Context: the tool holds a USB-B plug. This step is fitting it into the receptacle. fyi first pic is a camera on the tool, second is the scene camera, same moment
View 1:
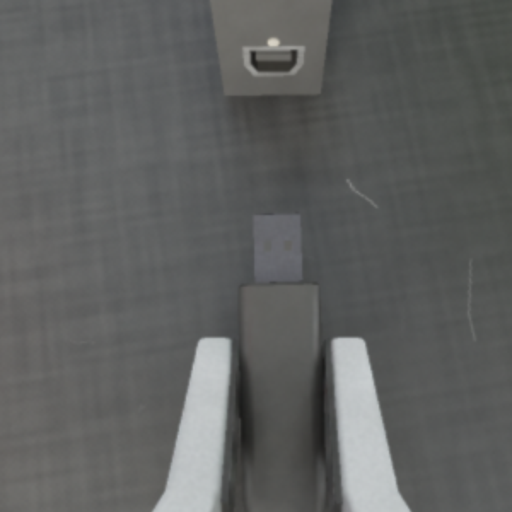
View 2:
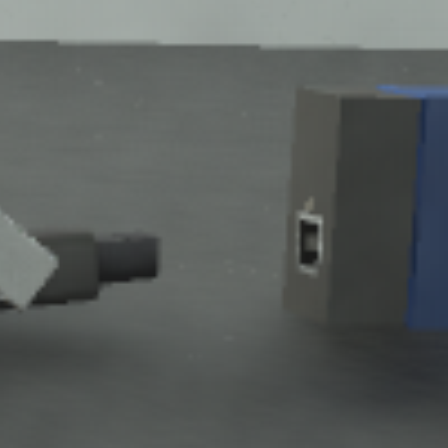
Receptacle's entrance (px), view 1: [273, 61]
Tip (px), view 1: [276, 217]
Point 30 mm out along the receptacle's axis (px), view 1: [276, 216]
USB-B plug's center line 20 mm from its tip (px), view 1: [280, 332]
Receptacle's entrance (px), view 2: [309, 243]
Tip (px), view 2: [151, 254]
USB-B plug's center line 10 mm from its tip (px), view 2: [96, 260]
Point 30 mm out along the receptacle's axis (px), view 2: [148, 242]
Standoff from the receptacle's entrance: 29 mm
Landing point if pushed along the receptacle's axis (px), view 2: [308, 256]
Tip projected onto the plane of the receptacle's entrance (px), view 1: [274, 67]
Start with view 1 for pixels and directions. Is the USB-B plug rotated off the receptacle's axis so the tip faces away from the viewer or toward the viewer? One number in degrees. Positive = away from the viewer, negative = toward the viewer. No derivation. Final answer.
-6
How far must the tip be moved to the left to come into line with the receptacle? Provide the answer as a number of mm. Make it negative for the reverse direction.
0
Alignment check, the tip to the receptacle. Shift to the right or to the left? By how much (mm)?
0 mm
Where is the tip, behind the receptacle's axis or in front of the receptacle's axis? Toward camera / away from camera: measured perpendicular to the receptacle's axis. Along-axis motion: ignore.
Behind
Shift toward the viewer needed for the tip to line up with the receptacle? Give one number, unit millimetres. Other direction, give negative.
2
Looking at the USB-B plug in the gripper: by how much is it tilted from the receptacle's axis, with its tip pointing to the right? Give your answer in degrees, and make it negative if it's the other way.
-1
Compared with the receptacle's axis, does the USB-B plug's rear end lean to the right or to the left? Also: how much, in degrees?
Right, 1°
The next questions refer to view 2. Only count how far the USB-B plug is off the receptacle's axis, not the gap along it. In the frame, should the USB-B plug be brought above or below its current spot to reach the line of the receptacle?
Above
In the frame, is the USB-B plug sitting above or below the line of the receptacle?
Below
